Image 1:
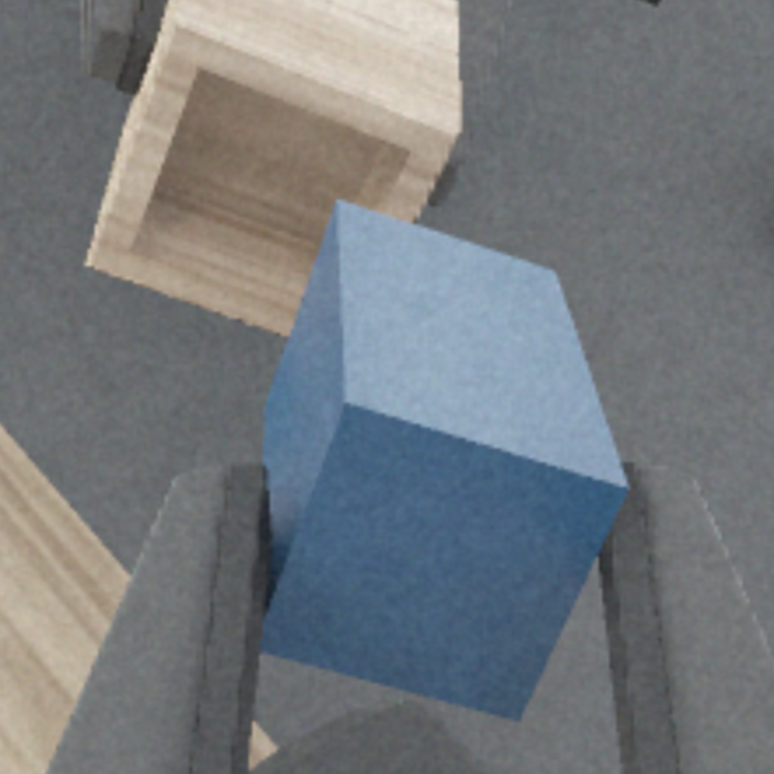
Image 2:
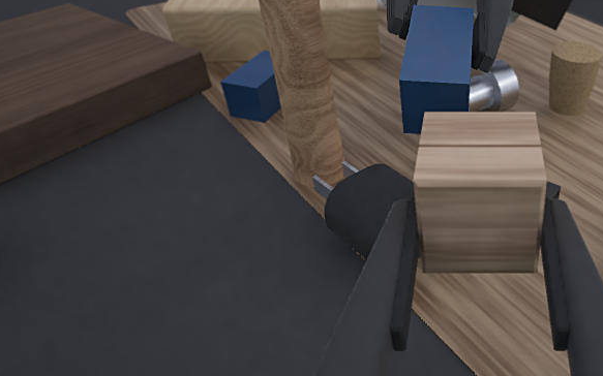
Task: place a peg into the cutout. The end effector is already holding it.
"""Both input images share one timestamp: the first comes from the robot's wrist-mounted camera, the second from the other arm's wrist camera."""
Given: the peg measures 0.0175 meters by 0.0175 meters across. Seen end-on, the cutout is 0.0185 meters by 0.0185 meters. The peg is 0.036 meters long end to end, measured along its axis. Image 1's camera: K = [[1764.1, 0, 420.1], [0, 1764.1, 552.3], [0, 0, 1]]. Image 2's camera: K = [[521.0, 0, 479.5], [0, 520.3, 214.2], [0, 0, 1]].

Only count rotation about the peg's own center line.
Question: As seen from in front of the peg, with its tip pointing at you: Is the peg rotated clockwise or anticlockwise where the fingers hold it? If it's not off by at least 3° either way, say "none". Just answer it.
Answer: Anticlockwise
